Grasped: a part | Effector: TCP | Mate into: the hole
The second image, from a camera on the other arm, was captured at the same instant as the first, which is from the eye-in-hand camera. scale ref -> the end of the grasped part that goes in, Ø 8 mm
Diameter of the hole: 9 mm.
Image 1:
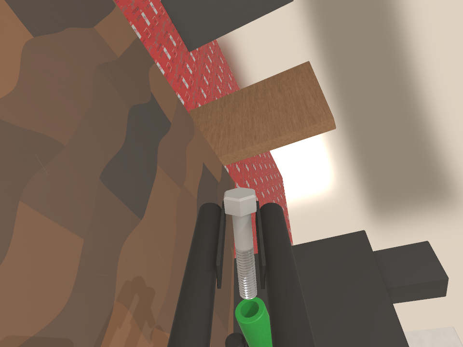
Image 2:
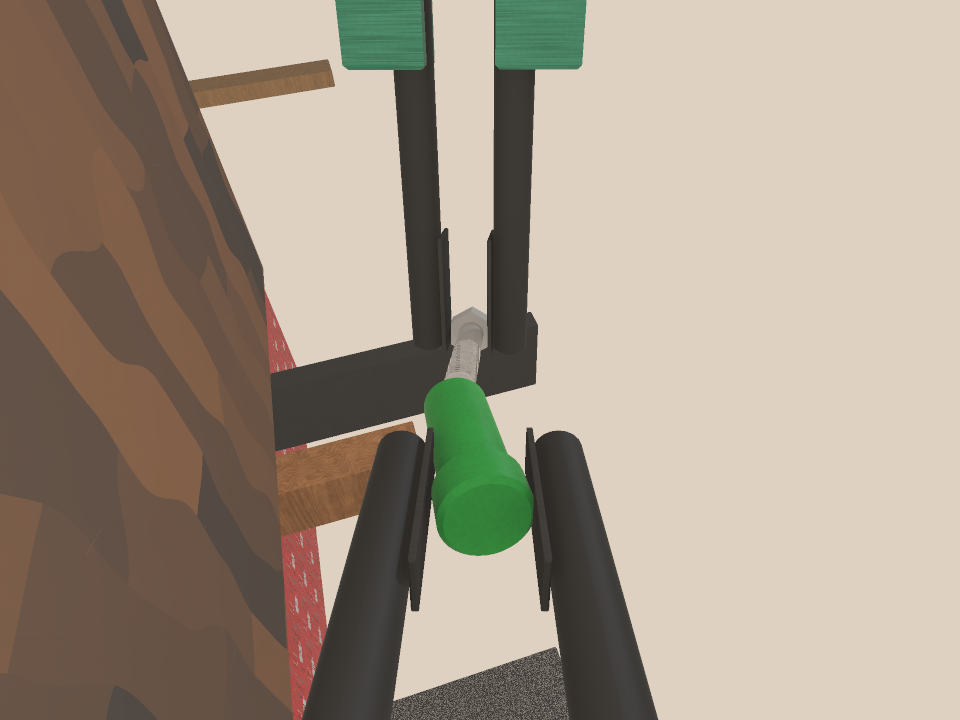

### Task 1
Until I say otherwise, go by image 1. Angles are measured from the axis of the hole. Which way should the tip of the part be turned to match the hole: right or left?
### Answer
Right
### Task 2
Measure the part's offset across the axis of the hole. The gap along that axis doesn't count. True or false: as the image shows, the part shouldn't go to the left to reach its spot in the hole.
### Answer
False
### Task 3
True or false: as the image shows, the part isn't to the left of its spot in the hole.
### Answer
True
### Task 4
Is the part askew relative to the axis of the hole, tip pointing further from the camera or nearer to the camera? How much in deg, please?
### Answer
nearer, 1°
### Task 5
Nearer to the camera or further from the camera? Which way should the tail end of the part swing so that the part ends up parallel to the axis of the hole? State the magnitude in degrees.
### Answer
nearer, 1°
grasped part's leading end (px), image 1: [248, 293]
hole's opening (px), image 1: [249, 309]
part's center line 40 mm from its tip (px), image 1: [241, 212]
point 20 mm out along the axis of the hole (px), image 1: [235, 276]
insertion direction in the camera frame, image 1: [0.32, 0.88, 0.35]
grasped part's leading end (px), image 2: [459, 386]
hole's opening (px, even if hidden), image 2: [455, 404]
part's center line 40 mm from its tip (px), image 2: [470, 335]
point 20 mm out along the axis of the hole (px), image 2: [444, 367]
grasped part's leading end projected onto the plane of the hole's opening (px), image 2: [464, 404]
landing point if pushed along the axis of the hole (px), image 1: [254, 307]
